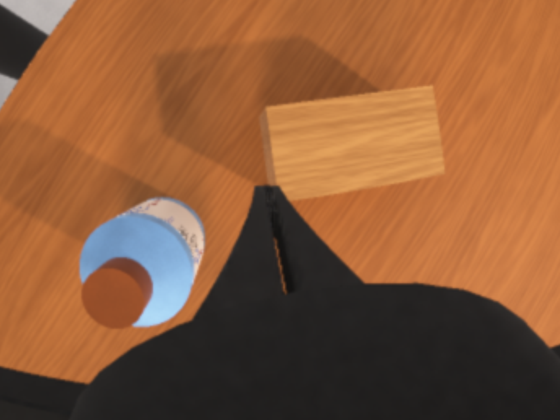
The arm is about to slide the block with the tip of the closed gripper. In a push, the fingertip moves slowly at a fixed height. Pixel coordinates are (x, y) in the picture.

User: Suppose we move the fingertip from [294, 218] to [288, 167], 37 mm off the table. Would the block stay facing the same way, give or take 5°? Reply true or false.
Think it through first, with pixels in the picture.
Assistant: In the picture, it goes mostly up.
The center of mass is at [345, 143].
The push's line passes left of the center of mass.
Pushing up, left of the center of mass, turns it clockwise.
Answer: false
